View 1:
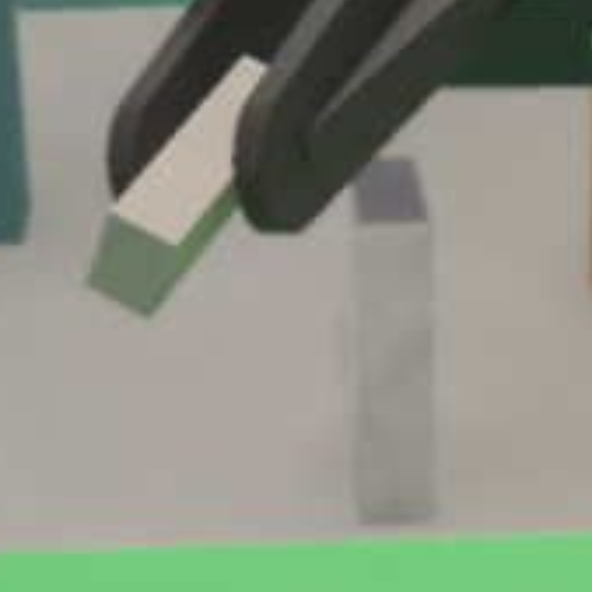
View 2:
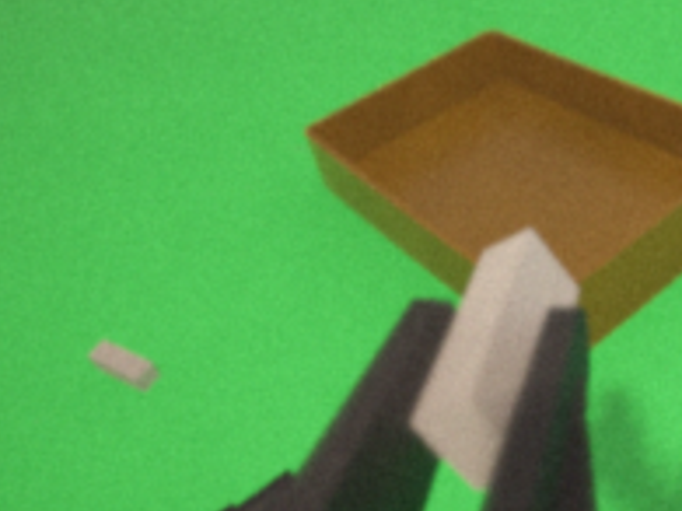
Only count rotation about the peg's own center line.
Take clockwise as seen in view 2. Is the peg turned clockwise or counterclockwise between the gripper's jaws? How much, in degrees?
Counterclockwise, 32 deg
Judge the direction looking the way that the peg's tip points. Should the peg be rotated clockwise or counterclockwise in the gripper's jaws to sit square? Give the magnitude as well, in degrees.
Clockwise, 32 deg
